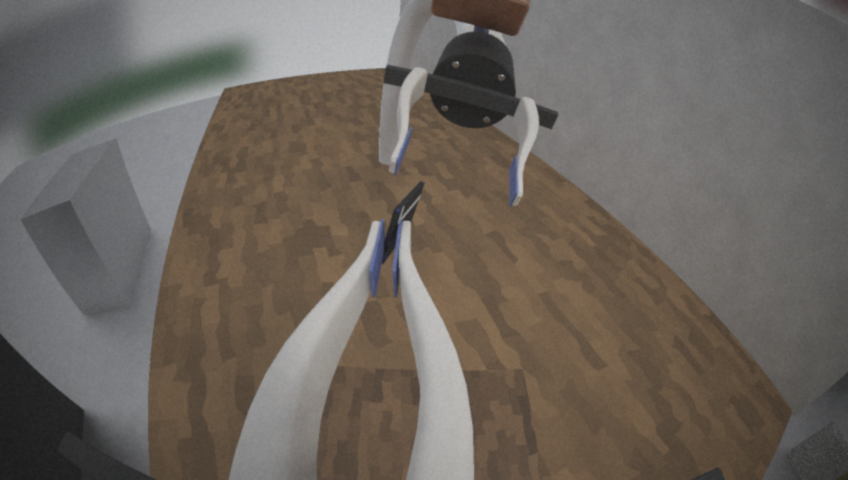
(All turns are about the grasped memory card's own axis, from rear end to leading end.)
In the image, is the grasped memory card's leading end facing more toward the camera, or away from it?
Away
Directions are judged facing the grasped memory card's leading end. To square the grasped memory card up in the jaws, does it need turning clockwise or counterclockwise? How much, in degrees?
Clockwise, 18°
